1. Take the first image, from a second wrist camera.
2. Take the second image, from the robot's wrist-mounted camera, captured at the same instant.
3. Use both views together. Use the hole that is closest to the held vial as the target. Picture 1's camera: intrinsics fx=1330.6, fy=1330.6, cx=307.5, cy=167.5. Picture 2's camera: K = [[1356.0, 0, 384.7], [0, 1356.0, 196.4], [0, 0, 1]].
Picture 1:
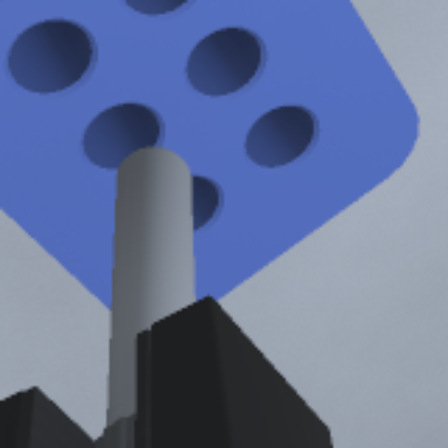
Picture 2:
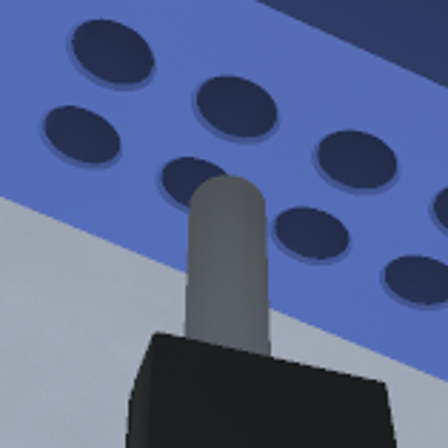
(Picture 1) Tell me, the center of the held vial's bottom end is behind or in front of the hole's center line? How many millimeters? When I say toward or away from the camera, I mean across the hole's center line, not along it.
In front, 3.5 mm
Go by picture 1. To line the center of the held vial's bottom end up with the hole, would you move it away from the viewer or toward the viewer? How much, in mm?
Away, 3.5 mm
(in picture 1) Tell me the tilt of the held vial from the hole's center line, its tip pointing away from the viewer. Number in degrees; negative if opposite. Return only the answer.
+8
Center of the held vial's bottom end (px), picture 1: (153, 173)
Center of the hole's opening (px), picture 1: (123, 139)
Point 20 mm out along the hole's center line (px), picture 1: (172, 232)
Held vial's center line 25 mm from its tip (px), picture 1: (153, 311)
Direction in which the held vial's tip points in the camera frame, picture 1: [-0.09, -0.60, 0.80]
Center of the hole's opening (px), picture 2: (235, 110)
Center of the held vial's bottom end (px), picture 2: (227, 202)
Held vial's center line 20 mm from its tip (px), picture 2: (227, 311)
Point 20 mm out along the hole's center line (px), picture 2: (191, 225)
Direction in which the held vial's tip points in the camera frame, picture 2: [-0.09, -0.60, 0.80]
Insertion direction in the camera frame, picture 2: [0.19, -0.71, 0.68]
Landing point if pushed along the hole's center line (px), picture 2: (254, 130)
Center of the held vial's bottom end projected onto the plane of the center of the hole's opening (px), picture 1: (122, 116)
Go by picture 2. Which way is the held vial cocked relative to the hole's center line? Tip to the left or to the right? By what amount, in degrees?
Left, 12 deg
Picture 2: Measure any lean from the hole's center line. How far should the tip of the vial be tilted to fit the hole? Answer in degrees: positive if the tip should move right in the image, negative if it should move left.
+12°
